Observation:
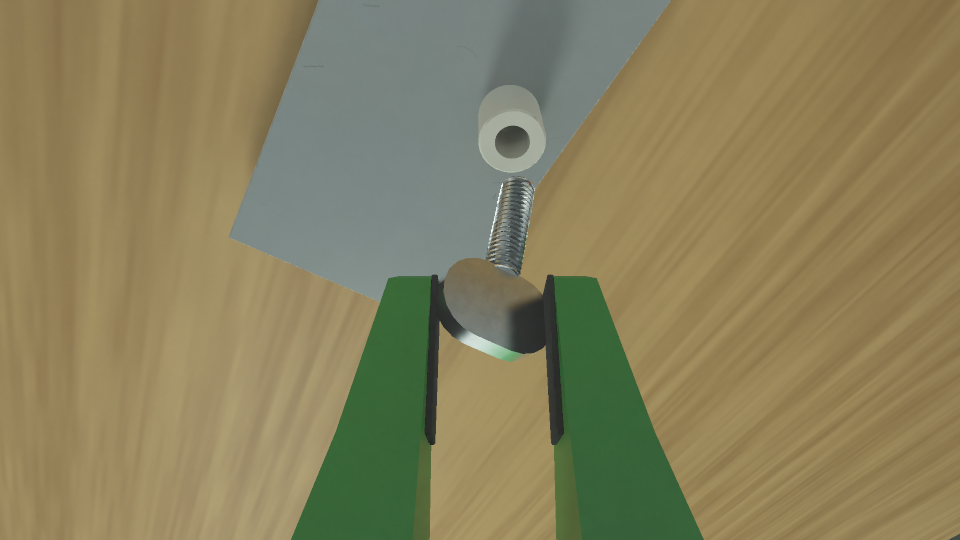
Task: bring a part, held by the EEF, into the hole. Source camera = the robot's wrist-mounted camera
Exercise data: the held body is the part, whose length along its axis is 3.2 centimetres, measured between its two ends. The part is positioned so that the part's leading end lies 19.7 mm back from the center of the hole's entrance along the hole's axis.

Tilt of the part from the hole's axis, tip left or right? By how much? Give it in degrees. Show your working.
Tip at (518, 187)
30 mm back along its center line: (489, 334)
If it were straight, that would be at (530, 295)
The difference has a component of 47.4 px left
At about 7.32 px/mm, that's 47.4 / 7.32 = 6.5 mm
Its rear end leans asin(6.5 / 30) = 13° that way, so its tip points right
Answer: 13° right
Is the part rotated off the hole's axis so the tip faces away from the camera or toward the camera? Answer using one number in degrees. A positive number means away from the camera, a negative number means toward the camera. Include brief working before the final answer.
Tip at (518, 187)
30 mm back along its center line: (489, 334)
If it were straight, that would be at (530, 295)
The difference has a component of 42.7 px away from the camera
At about 5.56 px/mm, that's 42.7 / 5.56 = 7.7 mm
Its rear end leans asin(7.7 / 30) = 15° that way, so its tip points toward the camera
Answer: -15
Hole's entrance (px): (512, 142)
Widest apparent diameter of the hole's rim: 35 px
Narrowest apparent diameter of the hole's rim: 33 px
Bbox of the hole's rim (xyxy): [494, 125, 529, 158]
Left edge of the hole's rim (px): (494, 144)
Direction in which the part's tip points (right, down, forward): [0.18, -0.78, 0.59]
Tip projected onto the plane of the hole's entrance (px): (512, 141)
